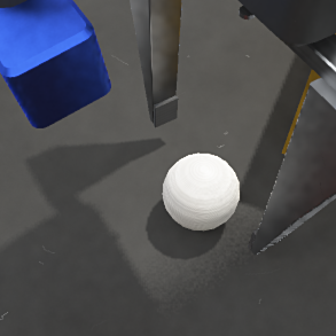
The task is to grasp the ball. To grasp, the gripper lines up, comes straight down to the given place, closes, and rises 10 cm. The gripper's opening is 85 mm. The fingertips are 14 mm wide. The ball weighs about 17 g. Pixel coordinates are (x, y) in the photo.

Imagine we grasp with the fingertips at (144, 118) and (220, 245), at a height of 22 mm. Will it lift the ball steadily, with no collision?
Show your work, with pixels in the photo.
Way in: clear.
The fingers overlap it by 16 mm from their tips.
Width at the pads: 36 mm
Once gripped, the pads press on it about 10° from head-on.
Weight: about 17 g
Center of mass: (200, 192), 6 mm horizontally from the middle of where it's gripped
The pads can hold that.
Answer: Yes.
